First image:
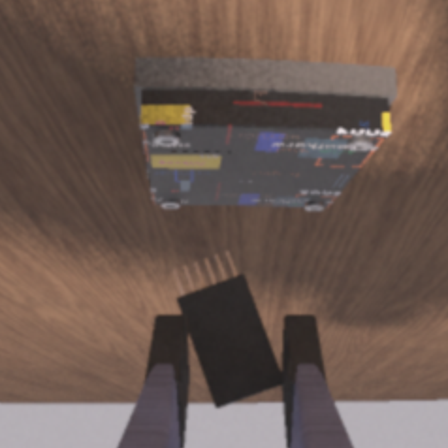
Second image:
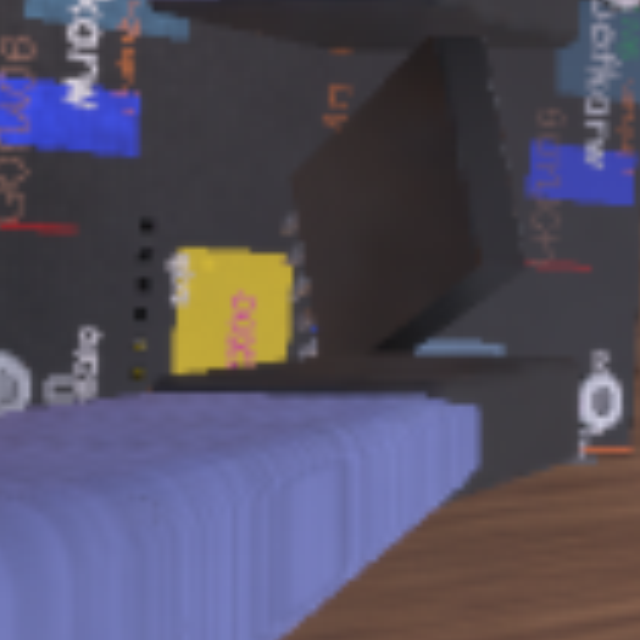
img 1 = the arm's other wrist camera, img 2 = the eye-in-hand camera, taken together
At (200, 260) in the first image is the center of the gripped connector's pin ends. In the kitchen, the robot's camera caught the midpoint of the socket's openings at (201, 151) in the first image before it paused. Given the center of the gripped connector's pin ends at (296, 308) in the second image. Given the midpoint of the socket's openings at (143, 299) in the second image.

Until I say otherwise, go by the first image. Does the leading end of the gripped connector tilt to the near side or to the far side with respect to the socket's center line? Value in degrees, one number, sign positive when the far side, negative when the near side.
6
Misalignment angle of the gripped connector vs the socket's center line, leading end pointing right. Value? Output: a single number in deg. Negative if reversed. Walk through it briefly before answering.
Leading end at (200, 260)
30 mm back along its center line: (246, 384)
If it were straight, that would be at (200, 393)
The difference has a component of 45.8 px right
At about 4.49 px/mm, that's 45.8 / 4.49 = 10.2 mm
Its back end leans asin(10.2 / 30) = 20° that way, so its leading end points left
Answer: -20
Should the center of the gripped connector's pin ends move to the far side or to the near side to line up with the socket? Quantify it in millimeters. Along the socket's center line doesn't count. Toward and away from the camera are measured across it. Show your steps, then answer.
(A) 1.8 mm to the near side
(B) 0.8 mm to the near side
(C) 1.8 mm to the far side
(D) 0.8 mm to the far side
The first image: leading end at (200, 260), socket at (201, 151)
The second image: leading end at (296, 308), socket at (143, 299)
Let g be the gap along the axis, d the offset away from the first image's camera, and s the offset to the right in the first image
s ≈ -0.1 mm
In the first image it looks 24.8 mm out along the axis: 0.95 g + 0.31 d = 24.8
In the second image it looks 11.1 mm out along the axis: 0.4 g + 0.92 d - 0.03 s = 11.1
Solving: g = 25.8 mm, d = 0.8 mm
Answer: B
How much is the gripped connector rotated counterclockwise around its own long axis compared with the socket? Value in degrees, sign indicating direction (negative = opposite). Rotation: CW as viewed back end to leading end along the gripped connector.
4
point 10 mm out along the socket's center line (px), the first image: (201, 192)
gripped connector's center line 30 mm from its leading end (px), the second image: (463, 162)
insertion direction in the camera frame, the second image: [-0.65, -0.01, 0.76]
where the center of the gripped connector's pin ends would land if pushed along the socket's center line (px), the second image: (154, 300)
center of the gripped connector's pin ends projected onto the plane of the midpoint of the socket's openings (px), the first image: (201, 152)
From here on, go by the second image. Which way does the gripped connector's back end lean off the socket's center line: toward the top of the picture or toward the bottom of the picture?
up
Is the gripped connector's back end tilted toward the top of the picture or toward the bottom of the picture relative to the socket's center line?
up
